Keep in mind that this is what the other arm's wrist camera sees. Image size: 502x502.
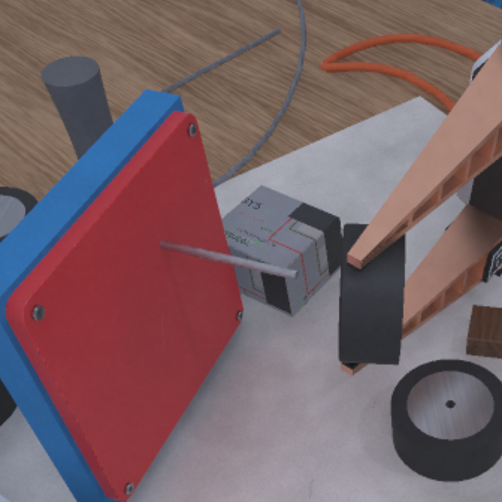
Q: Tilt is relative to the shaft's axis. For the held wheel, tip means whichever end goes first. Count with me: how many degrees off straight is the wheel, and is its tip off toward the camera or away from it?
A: 17 degrees, toward the camera.
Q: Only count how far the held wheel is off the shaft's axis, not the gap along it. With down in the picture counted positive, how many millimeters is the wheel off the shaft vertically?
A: 2.5 mm
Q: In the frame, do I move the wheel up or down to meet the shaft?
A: up
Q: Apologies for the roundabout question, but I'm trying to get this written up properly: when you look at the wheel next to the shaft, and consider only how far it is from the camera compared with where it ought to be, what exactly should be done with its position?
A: Move it closer to the camera
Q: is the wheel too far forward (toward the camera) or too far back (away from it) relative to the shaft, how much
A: too far back, 3.1 mm
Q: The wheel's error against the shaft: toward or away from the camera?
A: Away
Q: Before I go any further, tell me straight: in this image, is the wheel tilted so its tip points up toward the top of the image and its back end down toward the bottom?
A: No
